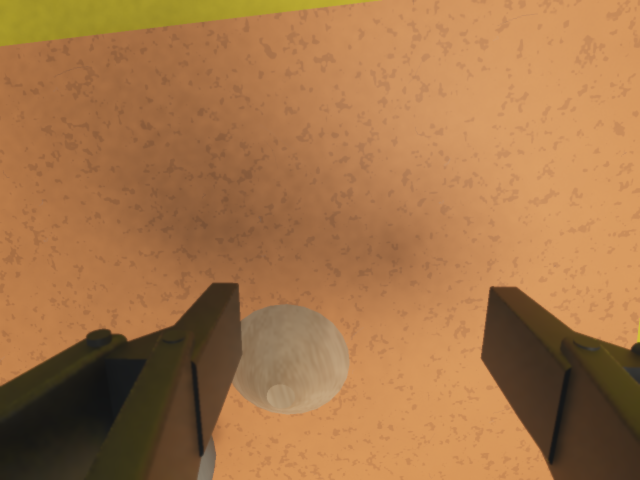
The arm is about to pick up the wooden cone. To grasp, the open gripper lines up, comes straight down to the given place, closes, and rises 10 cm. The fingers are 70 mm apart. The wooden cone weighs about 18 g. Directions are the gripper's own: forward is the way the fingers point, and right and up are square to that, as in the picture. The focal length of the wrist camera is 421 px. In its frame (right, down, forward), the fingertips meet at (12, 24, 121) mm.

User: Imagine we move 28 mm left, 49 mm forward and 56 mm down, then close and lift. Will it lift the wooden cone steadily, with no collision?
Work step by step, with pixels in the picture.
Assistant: Open fingertips: (204, 382) and (364, 385)
Their height above the table: 17 mm
Way in: clear.
The fingers overlap it by 9 mm from their tips.
They meet a corner or a slope.
That's too steep for friction to hold.
Answer: No

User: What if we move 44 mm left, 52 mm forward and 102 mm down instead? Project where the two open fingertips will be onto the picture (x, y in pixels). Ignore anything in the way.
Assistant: (180, 462) and (327, 465)

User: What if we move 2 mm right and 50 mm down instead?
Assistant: (253, 460) and (473, 464)

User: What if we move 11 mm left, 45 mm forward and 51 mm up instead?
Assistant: (227, 132) and (424, 134)

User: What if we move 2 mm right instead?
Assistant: (248, 320) and (493, 324)

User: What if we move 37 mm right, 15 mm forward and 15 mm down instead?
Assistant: (364, 341) and (578, 345)

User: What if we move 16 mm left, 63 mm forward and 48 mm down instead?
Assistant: (238, 350) and (389, 352)

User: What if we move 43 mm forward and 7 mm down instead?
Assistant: (265, 285) and (444, 288)
